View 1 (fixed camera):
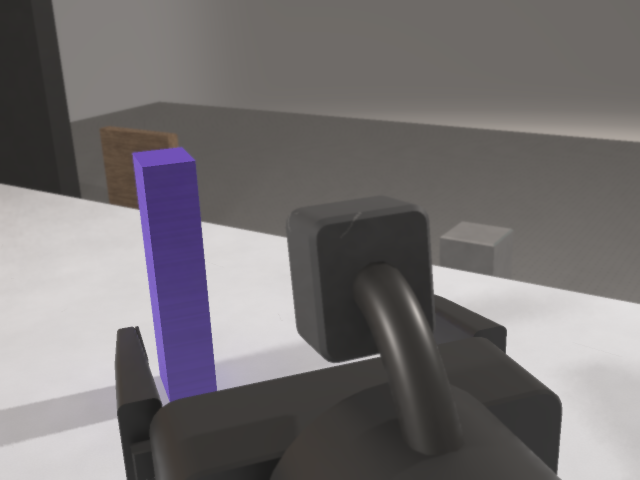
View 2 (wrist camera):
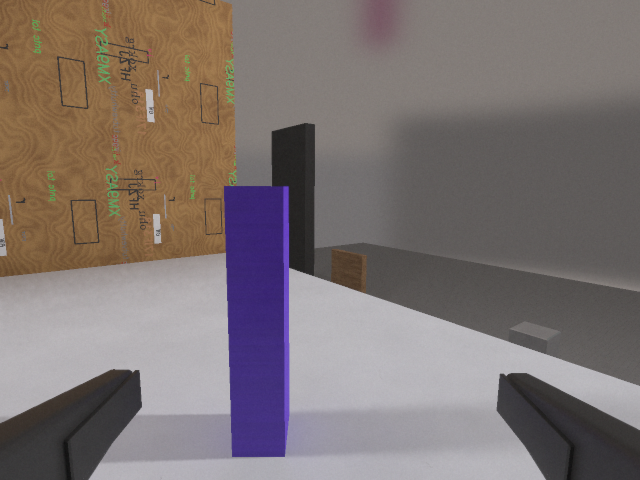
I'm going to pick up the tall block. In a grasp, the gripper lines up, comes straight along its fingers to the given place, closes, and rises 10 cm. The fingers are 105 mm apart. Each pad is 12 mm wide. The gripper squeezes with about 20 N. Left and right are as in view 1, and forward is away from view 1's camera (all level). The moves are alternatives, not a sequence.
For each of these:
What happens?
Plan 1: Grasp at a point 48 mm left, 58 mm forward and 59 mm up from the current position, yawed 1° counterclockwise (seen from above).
It's held firmly, and lifts cleanly.
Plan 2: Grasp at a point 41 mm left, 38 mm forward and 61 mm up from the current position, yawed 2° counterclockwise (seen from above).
It's held firmly, and lifts cleanly.
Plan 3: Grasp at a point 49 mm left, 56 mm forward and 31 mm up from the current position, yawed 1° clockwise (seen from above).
It's held firmly, and lifts cleanly.
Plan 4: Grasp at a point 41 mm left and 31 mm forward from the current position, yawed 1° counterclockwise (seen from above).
The fingers miss it, and close on air.
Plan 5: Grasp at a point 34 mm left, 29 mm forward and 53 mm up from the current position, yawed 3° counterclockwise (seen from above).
The fingers miss it, and close on air.
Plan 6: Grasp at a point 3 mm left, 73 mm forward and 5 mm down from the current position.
A finger hits the tall block on the way in.
